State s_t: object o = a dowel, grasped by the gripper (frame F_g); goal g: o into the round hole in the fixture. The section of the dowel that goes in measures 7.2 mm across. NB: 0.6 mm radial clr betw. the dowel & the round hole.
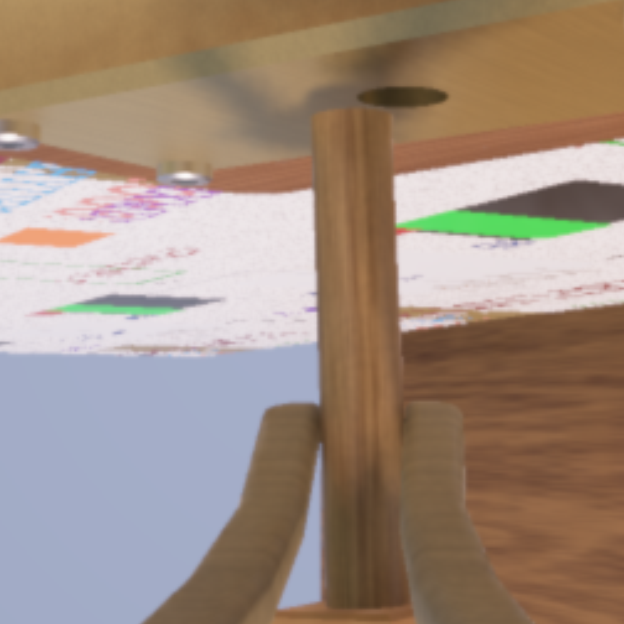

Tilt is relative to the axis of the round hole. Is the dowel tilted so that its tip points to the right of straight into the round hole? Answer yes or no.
no
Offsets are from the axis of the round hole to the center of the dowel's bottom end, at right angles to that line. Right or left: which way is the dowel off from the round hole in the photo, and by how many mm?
Left, 4.6 mm
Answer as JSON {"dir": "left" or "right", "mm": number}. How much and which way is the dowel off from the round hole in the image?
{"dir": "left", "mm": 4.6}
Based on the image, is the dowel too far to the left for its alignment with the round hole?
Yes
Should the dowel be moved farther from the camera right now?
Yes
